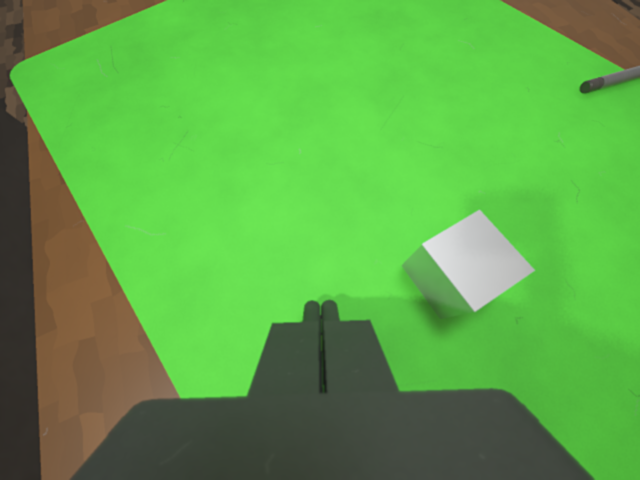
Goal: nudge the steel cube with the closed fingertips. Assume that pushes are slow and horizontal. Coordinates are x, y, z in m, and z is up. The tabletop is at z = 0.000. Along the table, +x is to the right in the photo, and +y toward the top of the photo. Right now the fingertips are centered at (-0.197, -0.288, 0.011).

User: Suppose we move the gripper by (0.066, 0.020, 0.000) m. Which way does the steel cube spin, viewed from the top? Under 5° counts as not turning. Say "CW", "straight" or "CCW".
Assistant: straight
